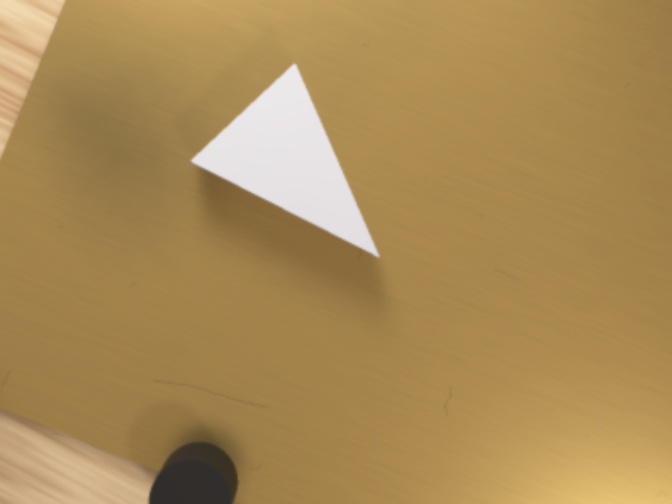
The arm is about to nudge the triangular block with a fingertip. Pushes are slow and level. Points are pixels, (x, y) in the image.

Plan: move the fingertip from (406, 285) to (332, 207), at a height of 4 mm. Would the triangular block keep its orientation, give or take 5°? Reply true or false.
true
